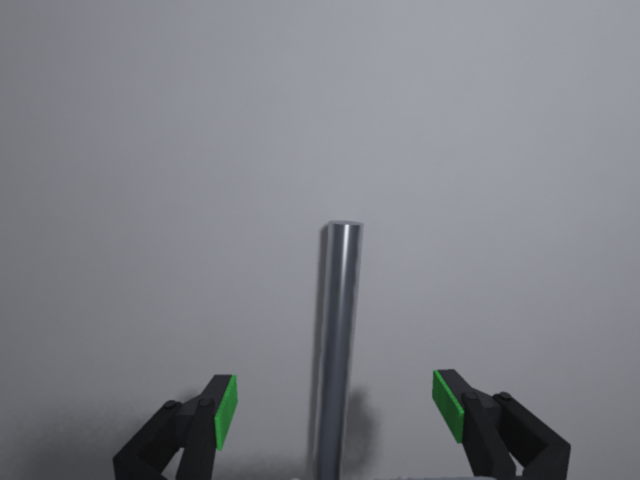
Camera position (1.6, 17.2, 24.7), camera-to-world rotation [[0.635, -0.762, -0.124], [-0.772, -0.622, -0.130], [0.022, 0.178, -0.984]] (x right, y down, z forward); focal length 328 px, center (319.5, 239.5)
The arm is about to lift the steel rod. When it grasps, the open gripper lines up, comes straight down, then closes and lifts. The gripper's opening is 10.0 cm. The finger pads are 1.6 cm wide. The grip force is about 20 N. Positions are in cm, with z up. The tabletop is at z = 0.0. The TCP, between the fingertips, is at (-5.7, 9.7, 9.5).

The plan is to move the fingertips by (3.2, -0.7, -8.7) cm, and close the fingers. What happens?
It swings in the fingers, since they grip too far from its center of mass.
